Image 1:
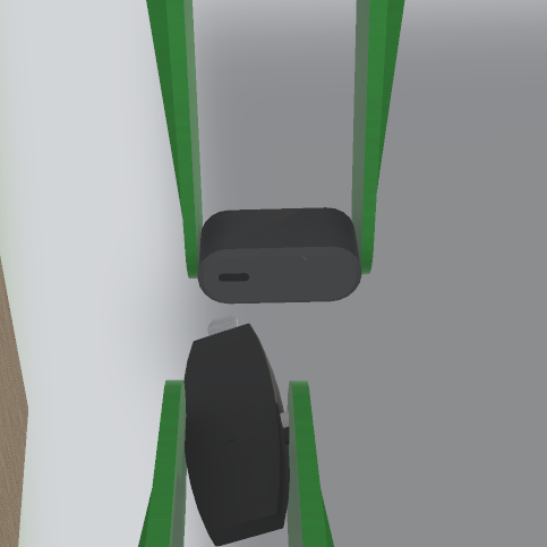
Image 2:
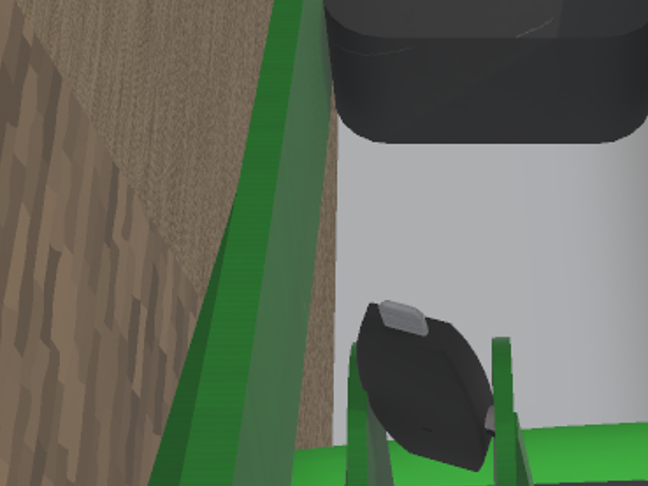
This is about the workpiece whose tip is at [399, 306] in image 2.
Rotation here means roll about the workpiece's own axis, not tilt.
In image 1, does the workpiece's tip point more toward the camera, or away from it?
away
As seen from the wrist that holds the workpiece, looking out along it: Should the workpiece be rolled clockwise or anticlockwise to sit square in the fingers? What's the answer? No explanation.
clockwise
